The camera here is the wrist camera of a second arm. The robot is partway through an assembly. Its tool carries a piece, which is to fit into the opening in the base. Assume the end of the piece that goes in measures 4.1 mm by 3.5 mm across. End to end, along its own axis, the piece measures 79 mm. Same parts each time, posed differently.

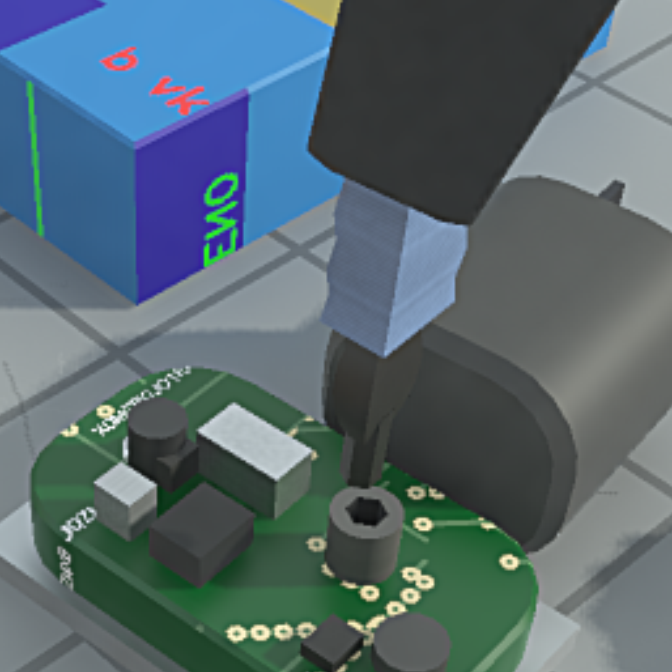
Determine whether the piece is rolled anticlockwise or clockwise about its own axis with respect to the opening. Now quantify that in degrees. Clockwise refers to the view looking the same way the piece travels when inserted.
0°
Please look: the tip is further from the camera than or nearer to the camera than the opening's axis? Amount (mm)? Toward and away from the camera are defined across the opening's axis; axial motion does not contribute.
Nearer, 2 mm
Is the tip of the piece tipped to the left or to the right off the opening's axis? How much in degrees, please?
Left, 2°
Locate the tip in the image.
(359, 475)
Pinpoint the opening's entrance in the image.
(366, 511)
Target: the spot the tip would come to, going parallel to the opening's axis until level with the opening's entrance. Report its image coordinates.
(353, 523)
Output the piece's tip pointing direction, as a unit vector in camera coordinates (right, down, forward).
[-0.05, 0.66, 0.75]
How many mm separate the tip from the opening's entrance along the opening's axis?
7 mm

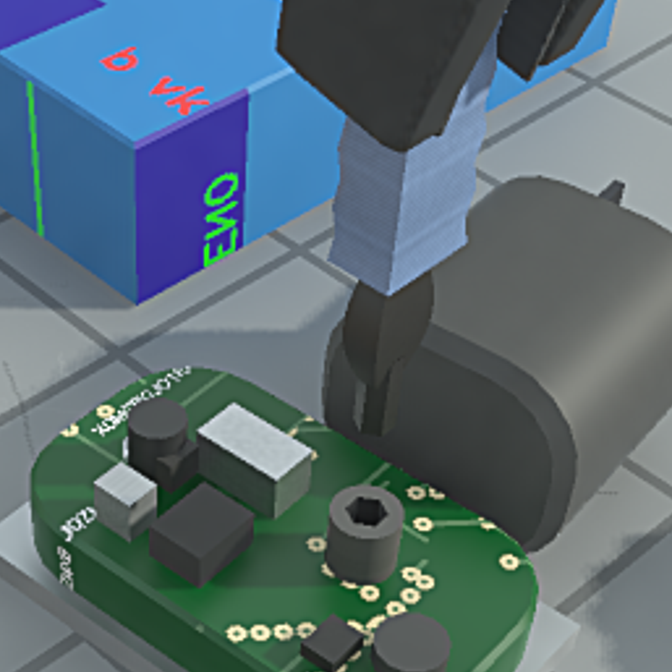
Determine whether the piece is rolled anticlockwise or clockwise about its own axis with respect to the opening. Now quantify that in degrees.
Clockwise, 3°
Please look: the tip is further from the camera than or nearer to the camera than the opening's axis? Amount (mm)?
Further, 2 mm
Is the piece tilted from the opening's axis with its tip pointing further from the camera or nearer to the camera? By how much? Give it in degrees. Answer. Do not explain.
0°
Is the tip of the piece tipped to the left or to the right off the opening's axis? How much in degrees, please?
0°
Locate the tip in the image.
(374, 423)
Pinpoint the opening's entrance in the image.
(366, 511)
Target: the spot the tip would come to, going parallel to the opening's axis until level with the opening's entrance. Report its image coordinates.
(364, 496)
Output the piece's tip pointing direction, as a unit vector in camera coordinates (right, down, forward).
[-0.02, 0.66, 0.75]
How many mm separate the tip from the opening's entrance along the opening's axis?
10 mm

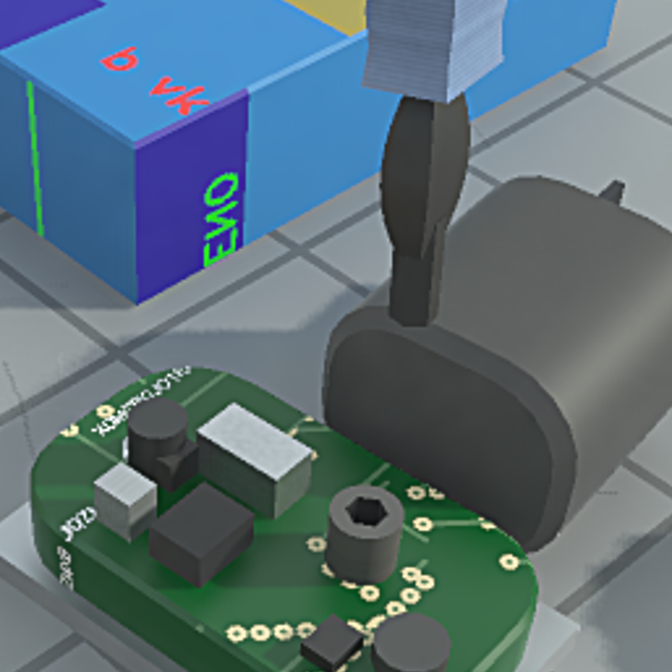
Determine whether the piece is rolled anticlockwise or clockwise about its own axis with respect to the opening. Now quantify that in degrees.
Anticlockwise, 10°
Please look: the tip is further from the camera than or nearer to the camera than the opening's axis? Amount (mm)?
Nearer, 7 mm
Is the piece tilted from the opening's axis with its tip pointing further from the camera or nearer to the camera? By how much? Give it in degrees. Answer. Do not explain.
Nearer, 12°
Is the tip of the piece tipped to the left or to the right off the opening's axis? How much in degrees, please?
Right, 3°
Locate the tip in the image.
(412, 316)
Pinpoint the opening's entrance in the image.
(366, 511)
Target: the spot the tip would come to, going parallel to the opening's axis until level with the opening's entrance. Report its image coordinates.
(375, 564)
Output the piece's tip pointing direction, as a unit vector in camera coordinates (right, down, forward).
[0.00, 0.80, 0.60]
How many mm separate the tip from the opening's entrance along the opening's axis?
30 mm
